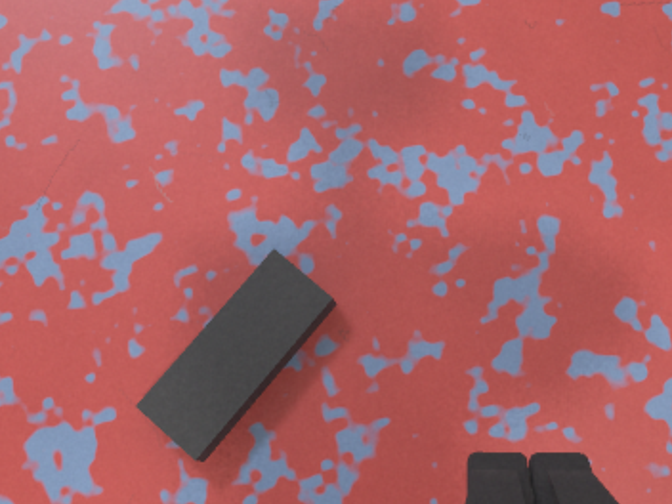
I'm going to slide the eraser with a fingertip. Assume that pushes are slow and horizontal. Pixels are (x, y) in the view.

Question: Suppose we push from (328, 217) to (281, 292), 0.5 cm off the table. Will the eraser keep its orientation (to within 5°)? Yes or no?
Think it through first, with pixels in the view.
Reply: In the view, it goes mostly down.
The center of mass is at (239, 353).
The push's line passes through the center of mass.
Pushing down, through the center of mass, slides it with almost no turn.
Answer: Yes
